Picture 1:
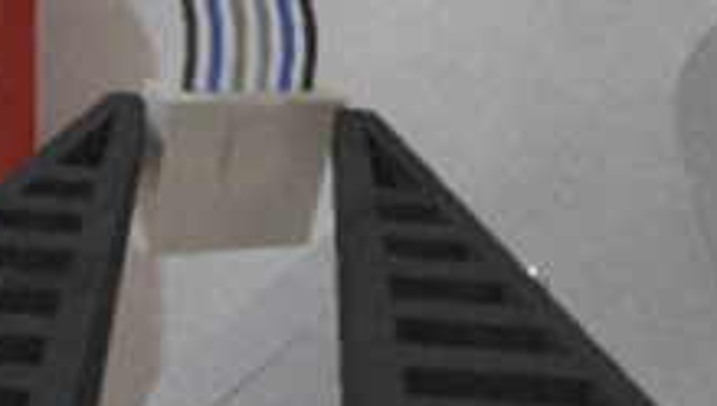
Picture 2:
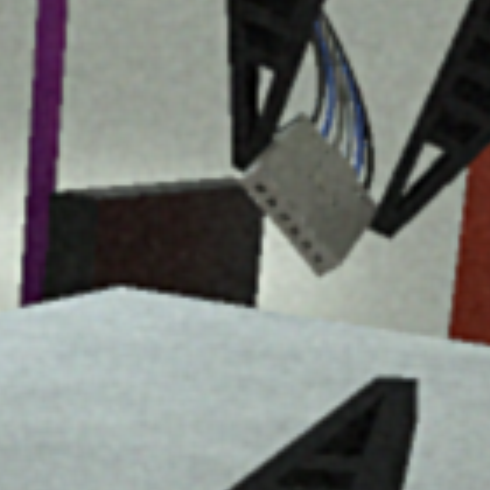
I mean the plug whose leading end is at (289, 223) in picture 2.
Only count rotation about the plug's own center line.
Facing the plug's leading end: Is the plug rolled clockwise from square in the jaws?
yes

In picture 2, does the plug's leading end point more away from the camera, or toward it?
toward

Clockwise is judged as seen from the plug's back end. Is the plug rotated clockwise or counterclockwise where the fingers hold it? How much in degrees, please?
counterclockwise, 29°

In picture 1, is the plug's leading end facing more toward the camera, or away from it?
away
